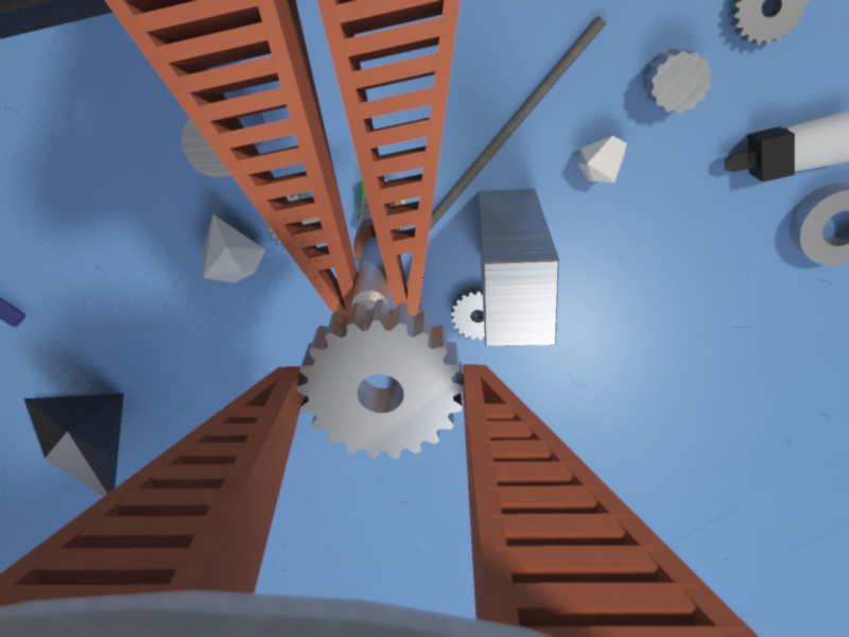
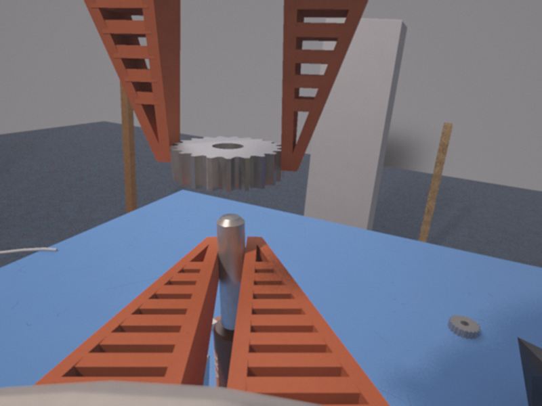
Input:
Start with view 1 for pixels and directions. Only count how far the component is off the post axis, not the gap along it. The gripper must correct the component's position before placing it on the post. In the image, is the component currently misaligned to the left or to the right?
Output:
To the right
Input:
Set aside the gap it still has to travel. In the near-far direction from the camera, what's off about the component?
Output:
It's too far from the camera.
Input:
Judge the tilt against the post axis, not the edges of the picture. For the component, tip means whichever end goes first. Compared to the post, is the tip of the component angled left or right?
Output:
Right.
